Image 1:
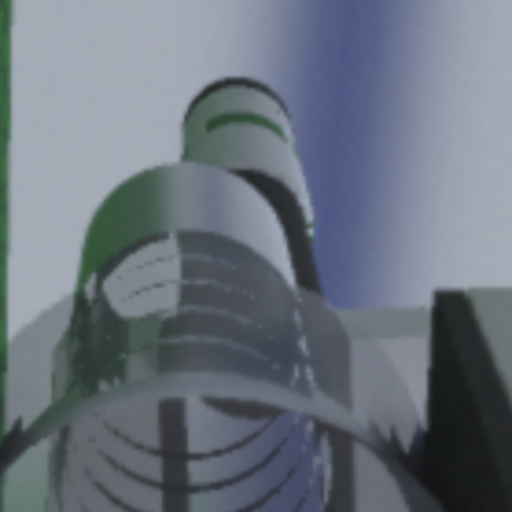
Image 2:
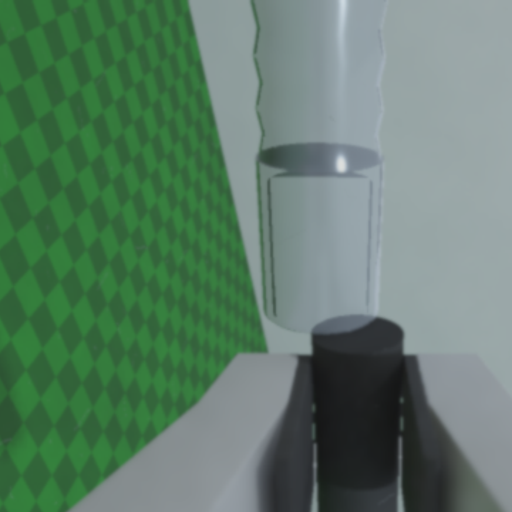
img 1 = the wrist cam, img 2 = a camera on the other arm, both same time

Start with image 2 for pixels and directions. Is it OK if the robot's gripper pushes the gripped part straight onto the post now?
No. Tilt the gripped part's rear end 2 degrees further from the camera, pivoting on its leading end. Shift the gripped part 5.9 mm to the right and 8.4 mm nearer to the camera. Then push it straight on.
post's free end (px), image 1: (253, 344)
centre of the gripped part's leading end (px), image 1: (184, 263)
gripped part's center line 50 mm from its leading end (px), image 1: (191, 464)
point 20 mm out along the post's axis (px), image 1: (258, 411)
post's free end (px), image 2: (357, 332)
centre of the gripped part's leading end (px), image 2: (320, 309)
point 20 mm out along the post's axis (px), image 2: (357, 204)
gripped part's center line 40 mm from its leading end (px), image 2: (319, 41)
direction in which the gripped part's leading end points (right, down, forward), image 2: [-0.02, 0.85, 0.53]
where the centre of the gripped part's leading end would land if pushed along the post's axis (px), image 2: (320, 312)
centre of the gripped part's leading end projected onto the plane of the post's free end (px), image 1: (184, 261)
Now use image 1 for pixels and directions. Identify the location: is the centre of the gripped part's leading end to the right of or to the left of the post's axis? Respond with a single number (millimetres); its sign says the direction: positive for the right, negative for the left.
-6.4
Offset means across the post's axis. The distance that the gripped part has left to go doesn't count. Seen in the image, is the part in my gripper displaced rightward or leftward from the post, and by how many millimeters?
Leftward, 6.4 mm
